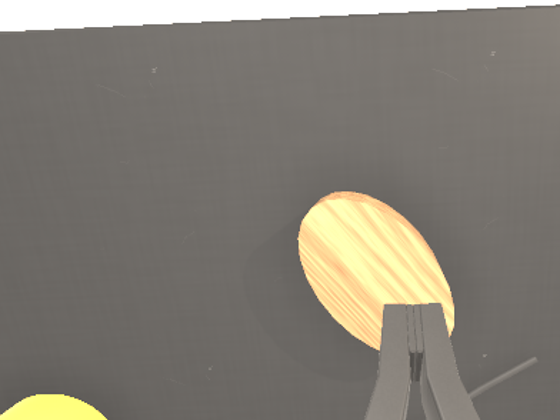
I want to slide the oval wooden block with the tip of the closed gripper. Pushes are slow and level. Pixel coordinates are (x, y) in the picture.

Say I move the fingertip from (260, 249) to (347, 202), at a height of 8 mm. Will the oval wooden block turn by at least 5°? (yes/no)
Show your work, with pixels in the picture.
In the picture, it goes mostly right.
The center of mass is at (378, 274). Projected to the push's height, it's at (378, 269).
The push's line passes above the center of mass.
Pushing right, above the center of mass, turns it clockwise.
Answer: yes
